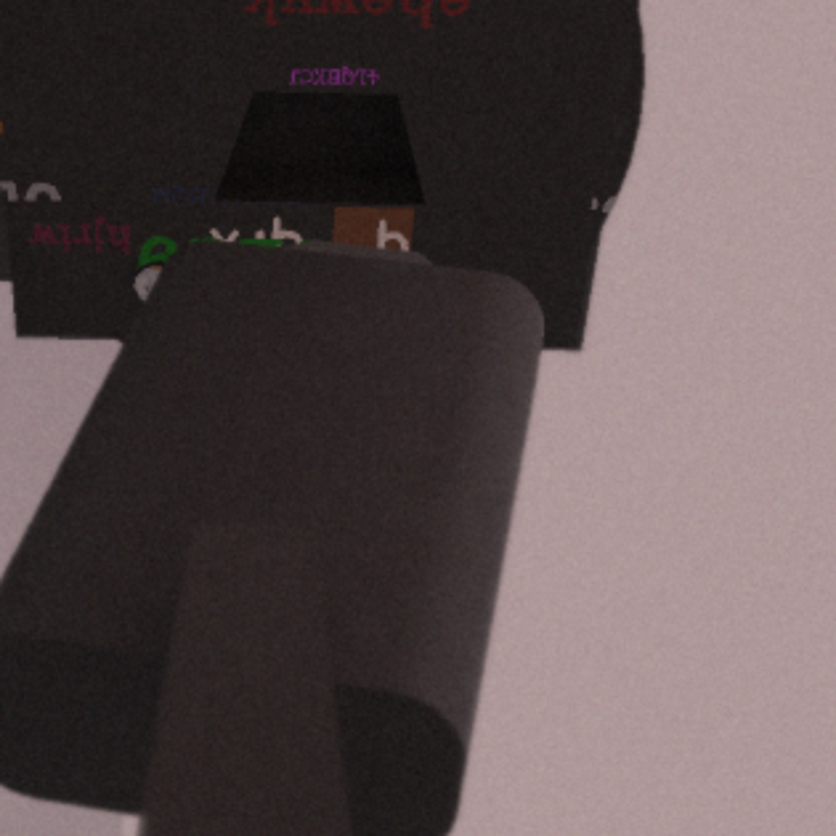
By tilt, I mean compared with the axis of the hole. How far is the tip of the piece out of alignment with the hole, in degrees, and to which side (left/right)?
11 degrees, right

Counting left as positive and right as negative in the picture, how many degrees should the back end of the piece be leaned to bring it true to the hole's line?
-11°

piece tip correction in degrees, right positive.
-11

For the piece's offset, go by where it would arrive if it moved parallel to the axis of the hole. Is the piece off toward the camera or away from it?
toward

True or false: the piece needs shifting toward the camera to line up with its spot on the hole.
False

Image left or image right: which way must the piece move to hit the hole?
Image left

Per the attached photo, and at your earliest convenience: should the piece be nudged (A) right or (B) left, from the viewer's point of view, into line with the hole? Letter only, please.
B

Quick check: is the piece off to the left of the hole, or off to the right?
It's off to the right.
